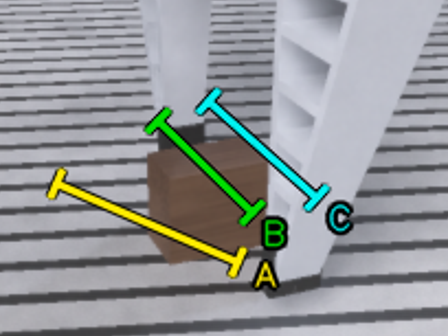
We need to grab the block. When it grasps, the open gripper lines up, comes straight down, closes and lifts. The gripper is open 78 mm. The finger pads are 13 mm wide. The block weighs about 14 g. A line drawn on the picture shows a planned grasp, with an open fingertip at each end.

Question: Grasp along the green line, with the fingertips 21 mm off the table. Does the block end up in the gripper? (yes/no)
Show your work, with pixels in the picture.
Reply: Open fingertips: (158, 120) and (252, 212)
Way in: clear.
The fingers overlap it by 10 mm from their tips.
Width at the pads: 19 mm
Once gripped, the pads press on it head-on.
Weight: about 14 g
Center of mass: (210, 199), 4 mm horizontally from the middle of where it's gripped
The pads can hold that.
Answer: yes
